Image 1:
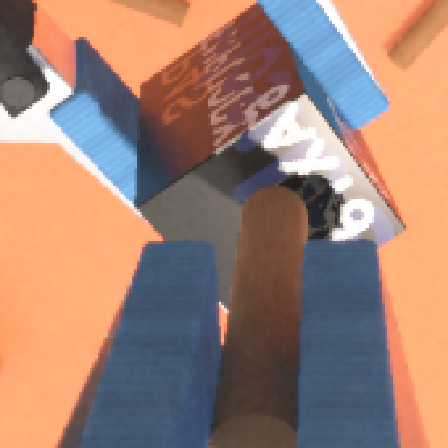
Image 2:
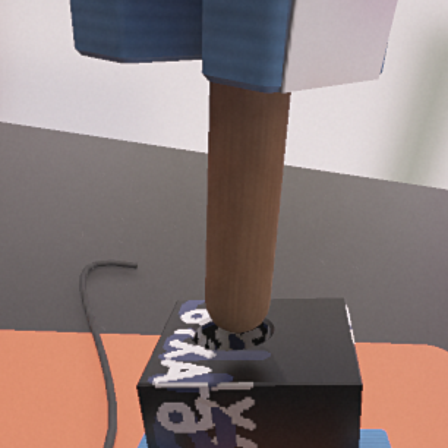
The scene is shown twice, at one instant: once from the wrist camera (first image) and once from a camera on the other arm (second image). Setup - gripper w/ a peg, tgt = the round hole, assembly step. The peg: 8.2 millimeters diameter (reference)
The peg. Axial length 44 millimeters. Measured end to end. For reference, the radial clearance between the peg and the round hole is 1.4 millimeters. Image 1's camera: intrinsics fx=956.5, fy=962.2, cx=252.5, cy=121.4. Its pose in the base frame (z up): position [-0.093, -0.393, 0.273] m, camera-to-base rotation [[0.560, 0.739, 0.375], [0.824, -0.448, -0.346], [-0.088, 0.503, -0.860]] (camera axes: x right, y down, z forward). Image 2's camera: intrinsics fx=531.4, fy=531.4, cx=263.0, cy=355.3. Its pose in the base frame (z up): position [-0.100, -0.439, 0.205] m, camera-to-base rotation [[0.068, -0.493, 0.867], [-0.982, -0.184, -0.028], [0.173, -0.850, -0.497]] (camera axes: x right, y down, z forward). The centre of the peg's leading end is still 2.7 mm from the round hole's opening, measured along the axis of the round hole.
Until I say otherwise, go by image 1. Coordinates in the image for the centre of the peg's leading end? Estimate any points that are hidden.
(275, 203)
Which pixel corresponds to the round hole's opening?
(300, 213)
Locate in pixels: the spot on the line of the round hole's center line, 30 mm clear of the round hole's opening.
(341, 355)
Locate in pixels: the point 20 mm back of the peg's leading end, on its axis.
(268, 292)
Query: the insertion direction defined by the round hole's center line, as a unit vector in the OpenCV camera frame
[-0.09, -0.39, 0.91]
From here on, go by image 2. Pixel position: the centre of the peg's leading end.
(236, 327)
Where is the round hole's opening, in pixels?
(232, 330)
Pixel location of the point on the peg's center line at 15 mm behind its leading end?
(242, 215)
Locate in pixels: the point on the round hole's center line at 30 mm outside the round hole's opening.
(213, 90)
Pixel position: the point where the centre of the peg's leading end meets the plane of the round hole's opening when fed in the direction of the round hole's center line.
(237, 346)
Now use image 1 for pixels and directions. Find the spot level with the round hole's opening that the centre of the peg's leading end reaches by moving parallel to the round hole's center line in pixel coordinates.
(273, 193)
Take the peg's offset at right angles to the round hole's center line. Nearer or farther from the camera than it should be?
nearer
